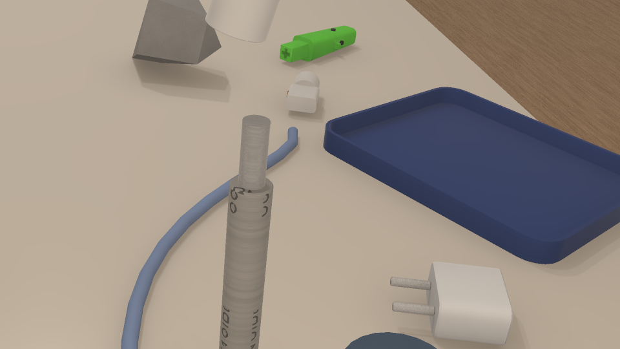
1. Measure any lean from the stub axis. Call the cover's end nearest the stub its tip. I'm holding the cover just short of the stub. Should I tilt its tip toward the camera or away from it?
Away from the camera.
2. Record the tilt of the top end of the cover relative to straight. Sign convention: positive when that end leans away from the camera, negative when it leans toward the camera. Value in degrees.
2°
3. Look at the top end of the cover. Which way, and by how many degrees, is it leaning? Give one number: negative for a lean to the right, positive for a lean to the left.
-14°
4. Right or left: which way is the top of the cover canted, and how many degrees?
Right, 14 degrees
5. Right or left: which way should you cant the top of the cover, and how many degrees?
Left, 14 degrees
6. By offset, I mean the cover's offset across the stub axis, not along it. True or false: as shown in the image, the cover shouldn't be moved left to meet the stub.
True
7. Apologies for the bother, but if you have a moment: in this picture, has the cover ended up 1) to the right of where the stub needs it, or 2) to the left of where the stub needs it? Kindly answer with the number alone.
2
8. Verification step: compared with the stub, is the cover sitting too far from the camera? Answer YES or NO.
NO
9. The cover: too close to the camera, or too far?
Too close
